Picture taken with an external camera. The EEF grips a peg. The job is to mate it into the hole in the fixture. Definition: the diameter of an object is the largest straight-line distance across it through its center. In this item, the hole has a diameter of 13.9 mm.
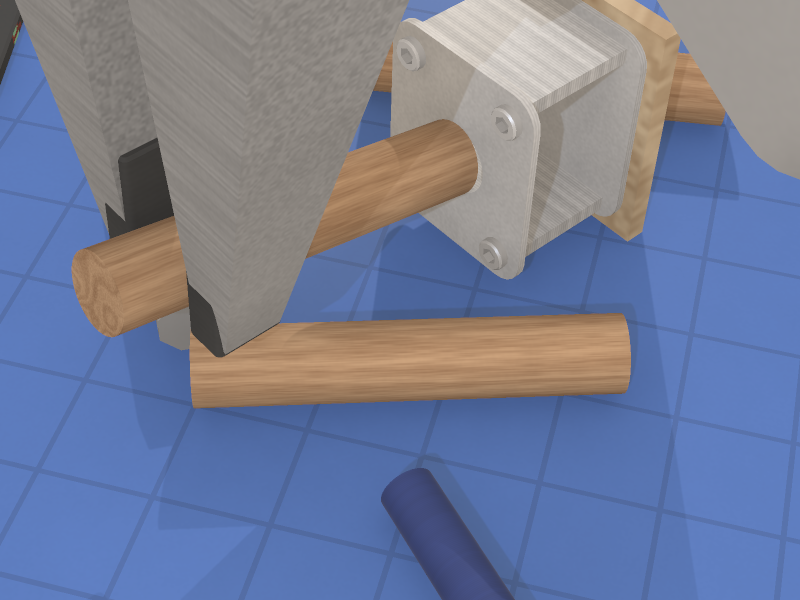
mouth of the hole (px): (455, 156)
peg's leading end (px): (450, 157)
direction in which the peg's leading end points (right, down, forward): [0.73, -0.33, 0.59]
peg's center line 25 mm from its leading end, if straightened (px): (339, 221)
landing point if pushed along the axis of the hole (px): (456, 153)
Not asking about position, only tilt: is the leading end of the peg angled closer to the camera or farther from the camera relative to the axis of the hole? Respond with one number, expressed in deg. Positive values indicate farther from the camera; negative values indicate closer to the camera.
8.3
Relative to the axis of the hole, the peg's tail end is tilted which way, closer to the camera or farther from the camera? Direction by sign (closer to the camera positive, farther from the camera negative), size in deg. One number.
8.3
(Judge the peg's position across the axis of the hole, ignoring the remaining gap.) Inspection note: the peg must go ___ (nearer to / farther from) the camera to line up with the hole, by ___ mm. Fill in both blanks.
Farther from, 0.8 mm
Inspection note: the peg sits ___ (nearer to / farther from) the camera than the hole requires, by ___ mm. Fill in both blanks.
Nearer to, 0.8 mm
